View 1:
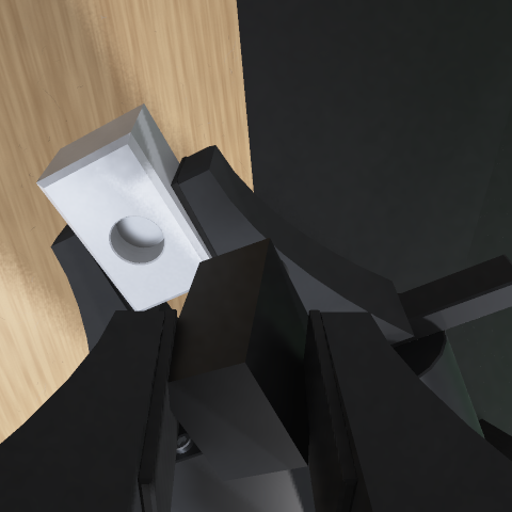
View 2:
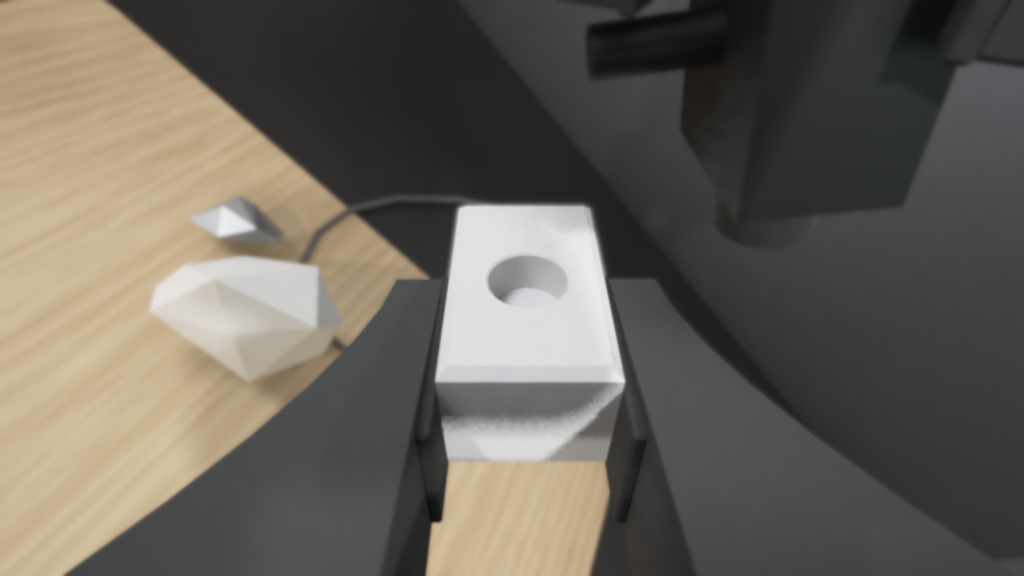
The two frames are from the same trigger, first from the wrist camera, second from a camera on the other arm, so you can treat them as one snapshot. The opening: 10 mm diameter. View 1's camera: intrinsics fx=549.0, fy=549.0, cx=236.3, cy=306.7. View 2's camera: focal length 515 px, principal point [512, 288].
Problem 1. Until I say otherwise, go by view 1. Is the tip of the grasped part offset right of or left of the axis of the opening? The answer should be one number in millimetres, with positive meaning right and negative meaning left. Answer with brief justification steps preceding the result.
Tip at [263, 274], opening at [137, 241]
Gap along the axis ≈ 14.4 mm
Pushed straight in, it lands at [260, 231]
Its miss has a component of 121.0 px right
Scale that way ≈ 5.44 px/mm
Offset = 121.0 / 5.44 = 22.2 mm
Answer: 22.2
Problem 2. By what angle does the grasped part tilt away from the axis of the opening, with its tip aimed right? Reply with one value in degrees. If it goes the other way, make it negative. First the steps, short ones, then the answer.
Tip at [263, 274]
30 mm back along its center line: [236, 412]
If it were straight, that would be at [272, 413]
The difference has a component of 35.8 px left
At about 8.35 px/mm, that's 35.8 / 8.35 = 4.3 mm
Its tail end leans asin(4.3 / 30) = 8° that way, so its tip points right
Answer: 8
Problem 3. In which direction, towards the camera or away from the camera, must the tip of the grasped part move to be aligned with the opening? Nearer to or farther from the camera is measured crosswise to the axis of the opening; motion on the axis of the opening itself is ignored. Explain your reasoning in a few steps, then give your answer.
View 1: tip at [263, 274], opening at [137, 241]
View 2: tip at [760, 222], opening at [527, 278]
Let g be the gap along the axis, d the offset away from view 1's camera, and s the offset to the right in view 1
s ≈ 22.3 mm
In view 1 it looks -0.8 mm out along the axis: 0.52 g + 0.84 d - 0.18 s = -0.8
In view 2 it looks 5.8 mm out along the axis: 0.75 g - 0.56 d - 0.36 s = 5.8
Solving: g = 14.6 mm, d = -5.2 mm
Answer: Away
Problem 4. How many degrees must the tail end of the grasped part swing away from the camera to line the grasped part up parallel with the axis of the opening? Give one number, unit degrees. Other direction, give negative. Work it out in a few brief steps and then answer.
If it were straight, the grasped part would be seen about 33° from end-on
It's seen about 34° from end-on
Its tail end leans 34 - 33 = 1° away from the camera, so its tip points towards the camera
Answer: -1
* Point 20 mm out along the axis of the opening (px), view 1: [118, 305]
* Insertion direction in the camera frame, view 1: [0.00, -0.60, 0.80]
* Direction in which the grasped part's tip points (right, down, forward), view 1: [0.15, -0.60, 0.79]
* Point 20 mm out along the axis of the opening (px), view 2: [532, 125]
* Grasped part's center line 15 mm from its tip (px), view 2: [794, 52]
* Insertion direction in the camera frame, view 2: [0.00, 0.74, 0.67]
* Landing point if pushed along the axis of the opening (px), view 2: [719, 328]
